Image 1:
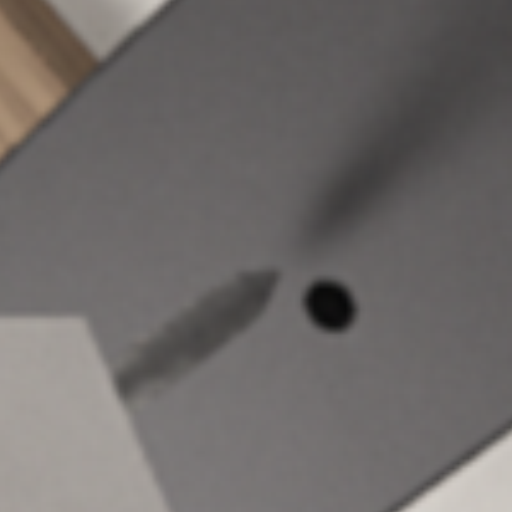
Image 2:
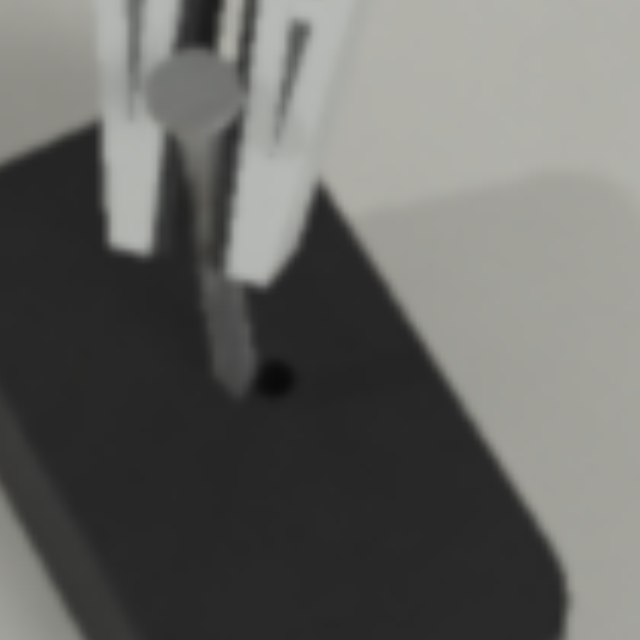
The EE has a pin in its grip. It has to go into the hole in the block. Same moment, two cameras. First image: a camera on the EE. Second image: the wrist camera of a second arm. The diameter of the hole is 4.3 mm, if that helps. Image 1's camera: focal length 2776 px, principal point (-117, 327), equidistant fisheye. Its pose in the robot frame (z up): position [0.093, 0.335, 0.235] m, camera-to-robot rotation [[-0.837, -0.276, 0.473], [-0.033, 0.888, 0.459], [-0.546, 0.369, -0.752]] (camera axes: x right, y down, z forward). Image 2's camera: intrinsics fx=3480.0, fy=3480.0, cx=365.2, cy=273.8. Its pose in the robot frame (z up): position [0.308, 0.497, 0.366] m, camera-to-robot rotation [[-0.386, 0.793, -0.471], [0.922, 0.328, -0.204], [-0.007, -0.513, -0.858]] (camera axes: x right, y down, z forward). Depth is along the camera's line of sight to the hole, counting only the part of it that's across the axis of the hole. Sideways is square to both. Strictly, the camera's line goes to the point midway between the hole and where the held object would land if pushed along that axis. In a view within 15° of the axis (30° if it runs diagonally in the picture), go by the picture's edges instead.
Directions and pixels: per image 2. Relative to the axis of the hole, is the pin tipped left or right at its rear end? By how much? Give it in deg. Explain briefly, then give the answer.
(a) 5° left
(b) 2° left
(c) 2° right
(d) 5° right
Leading end at (239, 397)
50 mm back along its center line: (195, 107)
If it were straight, that would be at (216, 113)
The difference has a component of 19.8 px left
At about 11.81 px/mm, that's 19.8 / 11.81 = 1.7 mm
Its rear end leans asin(1.7 / 50) = 2° that way, so its leading end points right
Answer: b
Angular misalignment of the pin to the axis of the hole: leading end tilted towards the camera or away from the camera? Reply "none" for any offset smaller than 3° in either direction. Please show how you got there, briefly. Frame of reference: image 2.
If it were straight, the pin would be seen about 29° from end-on
It's seen about 30° from end-on
Its rear end leans 30 - 29 = 1° away from the camera, so its leading end points towards the camera
Answer: none
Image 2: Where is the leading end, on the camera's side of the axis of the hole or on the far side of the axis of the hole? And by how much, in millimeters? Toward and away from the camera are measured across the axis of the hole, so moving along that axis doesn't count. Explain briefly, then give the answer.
Image 2: leading end at (239, 397), hole at (274, 379)
Image 1: leading end at (277, 272), hole at (330, 305)
Let g be the gap along the axis, d the offset away from image 2's camera, and s the offset to the right in image 2
s ≈ -3.5 mm
In image 2 it looks -1.6 mm out along the axis: 0.49 g + 0.87 d + 0.01 s = -1.6
In image 1 it looks 1.3 mm out along the axis: 0.55 g - 0.75 d + 0.36 s = 1.3
Solving: g = 1.2 mm, d = -2.5 mm
Answer: 2.5 mm to the camera's side
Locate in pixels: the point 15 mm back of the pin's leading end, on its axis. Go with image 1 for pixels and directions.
(180, 343)
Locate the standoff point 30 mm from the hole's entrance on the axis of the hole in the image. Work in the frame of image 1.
(130, 478)
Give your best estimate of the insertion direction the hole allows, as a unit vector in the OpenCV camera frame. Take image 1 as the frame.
[0.55, -0.37, 0.75]
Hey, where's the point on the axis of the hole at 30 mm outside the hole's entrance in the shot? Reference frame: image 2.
(264, 217)
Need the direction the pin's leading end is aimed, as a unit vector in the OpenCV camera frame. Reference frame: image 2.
[0.04, 0.52, 0.85]
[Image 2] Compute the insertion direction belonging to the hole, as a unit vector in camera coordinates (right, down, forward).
[0.01, 0.51, 0.86]
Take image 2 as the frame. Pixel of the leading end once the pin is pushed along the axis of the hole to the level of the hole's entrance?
(239, 404)
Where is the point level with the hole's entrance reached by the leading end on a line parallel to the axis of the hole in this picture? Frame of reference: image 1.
(284, 266)
